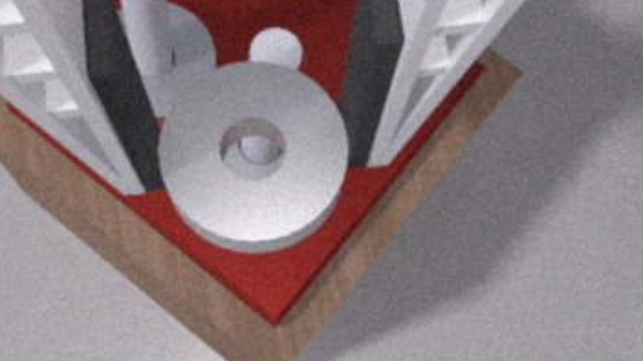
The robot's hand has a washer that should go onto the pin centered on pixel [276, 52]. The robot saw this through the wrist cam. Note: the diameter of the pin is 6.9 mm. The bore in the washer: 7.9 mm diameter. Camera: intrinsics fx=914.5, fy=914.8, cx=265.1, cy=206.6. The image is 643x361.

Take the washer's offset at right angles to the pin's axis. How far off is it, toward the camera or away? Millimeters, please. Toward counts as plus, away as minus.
+17.1 mm
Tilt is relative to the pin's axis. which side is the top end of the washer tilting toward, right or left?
left
